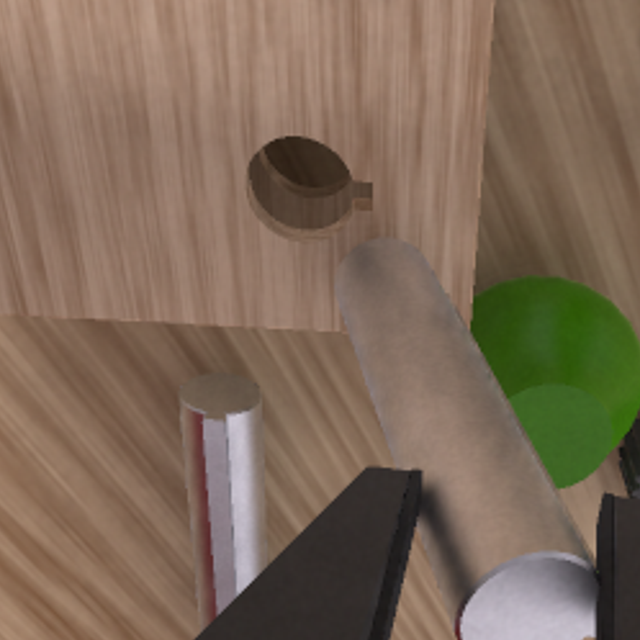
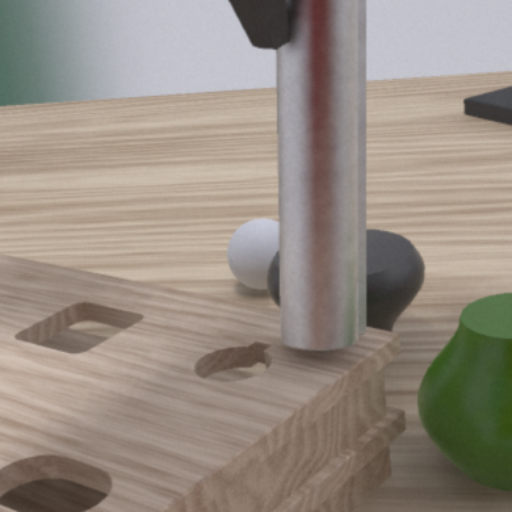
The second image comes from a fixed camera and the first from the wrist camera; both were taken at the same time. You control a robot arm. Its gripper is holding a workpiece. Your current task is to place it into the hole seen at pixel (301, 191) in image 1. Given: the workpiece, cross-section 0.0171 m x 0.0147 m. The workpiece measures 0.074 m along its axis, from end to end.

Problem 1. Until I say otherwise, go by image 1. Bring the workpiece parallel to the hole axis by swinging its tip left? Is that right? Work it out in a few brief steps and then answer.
Tip at [384, 285]
50 mm back along its center line: [467, 471]
If it were straight, that would be at [382, 486]
The difference has a component of 83.1 px right
At about 9.07 px/mm, that's 83.1 / 9.07 = 9.2 mm
Its rear end leans asin(9.2 / 50) = 11° that way, so its tip points left
Answer: no

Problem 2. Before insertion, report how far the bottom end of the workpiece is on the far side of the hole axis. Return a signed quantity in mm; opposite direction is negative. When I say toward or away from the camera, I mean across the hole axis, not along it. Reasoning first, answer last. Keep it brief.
Image 1: tip at [384, 285], hole at [301, 191]
Image 2: tip at [319, 340], hole at [232, 363]
Let g be the gap along the axis, d the offset away from image 1's camera, and s the offset to the right in image 1
s ≈ 12.7 mm
In image 1 it looks 9.6 mm out along the axis: 0.36 g + 0.93 d - 0.11 s = 9.6
In image 2 it looks 2.2 mm out along the axis: 0.9 g - 0.32 d + 0.29 s = 2.2
Solving: g = 2.2 mm, d = 11.0 mm
Answer: 11.0

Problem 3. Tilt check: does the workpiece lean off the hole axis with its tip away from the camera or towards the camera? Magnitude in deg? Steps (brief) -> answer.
Tip at [384, 285]
50 mm back along its center line: [467, 471]
If it were straight, that would be at [382, 486]
The difference has a component of 18.3 px towards the camera
At about 7.35 px/mm, that's 18.3 / 7.35 = 2.5 mm
Its rear end leans asin(2.5 / 50) = 3° that way, so its tip points away from the camera
Answer: away, 3°

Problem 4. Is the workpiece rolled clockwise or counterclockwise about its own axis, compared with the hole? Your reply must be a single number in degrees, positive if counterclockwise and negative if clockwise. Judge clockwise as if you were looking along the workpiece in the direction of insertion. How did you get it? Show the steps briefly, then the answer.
Across its tip, its midline runs from [331, 268] to [434, 300]
Matched to the hole, that would run from [328, 286] to [438, 284]
So it's rolled about 19° clockwise
Answer: -19
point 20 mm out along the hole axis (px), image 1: [290, 251]
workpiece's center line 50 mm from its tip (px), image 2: [316, 73]
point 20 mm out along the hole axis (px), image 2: [220, 266]
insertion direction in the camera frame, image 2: [0.11, 0.92, 0.38]
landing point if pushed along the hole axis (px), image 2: [320, 350]
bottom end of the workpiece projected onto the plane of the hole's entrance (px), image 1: [384, 278]

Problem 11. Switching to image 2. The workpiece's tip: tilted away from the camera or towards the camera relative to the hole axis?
towards

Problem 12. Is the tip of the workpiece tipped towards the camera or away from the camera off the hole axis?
towards
